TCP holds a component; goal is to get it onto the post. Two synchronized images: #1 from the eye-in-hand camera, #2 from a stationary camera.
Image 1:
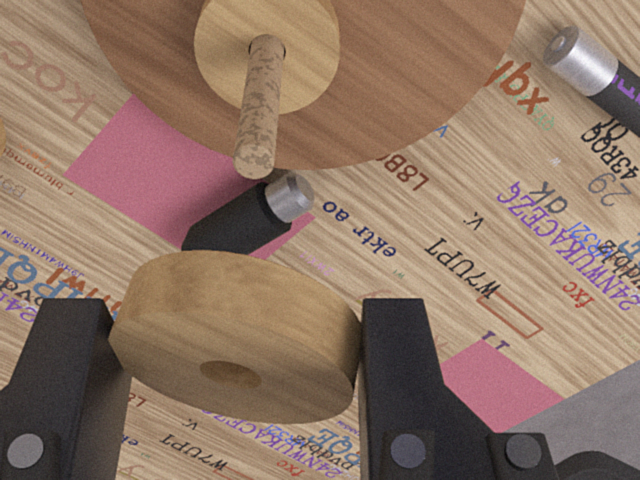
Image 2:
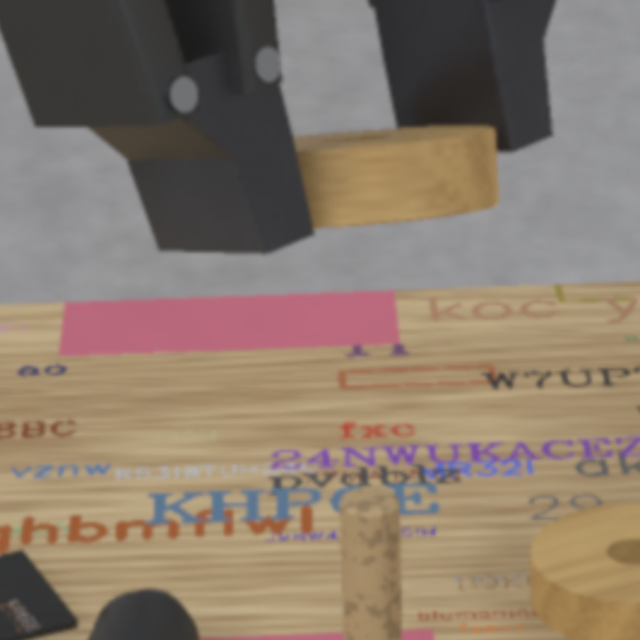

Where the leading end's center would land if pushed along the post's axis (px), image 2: [368, 509]
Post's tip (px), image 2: [369, 498]
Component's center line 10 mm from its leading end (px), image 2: [355, 143]
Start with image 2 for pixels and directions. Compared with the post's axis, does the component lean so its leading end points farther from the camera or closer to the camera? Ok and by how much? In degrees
18° closer
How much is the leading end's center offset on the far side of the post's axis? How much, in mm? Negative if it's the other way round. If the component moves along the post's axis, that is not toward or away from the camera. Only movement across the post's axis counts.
-3.3
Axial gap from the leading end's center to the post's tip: 48.0 mm
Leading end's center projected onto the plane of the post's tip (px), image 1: [263, 155]
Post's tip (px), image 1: [253, 163]
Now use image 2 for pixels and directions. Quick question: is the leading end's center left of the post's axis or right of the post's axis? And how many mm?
0.2 mm left
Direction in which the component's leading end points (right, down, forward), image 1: [0.18, -0.82, 0.55]
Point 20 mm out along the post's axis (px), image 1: [245, 221]
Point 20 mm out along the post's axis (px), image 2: [366, 380]
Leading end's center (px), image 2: [360, 213]
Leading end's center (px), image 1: [246, 317]
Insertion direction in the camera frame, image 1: [0.00, -0.66, 0.75]
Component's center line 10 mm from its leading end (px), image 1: [231, 371]
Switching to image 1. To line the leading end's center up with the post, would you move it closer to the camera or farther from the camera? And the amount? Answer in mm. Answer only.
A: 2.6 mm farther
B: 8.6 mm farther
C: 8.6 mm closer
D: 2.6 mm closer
A
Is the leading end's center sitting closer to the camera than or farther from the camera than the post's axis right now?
Closer
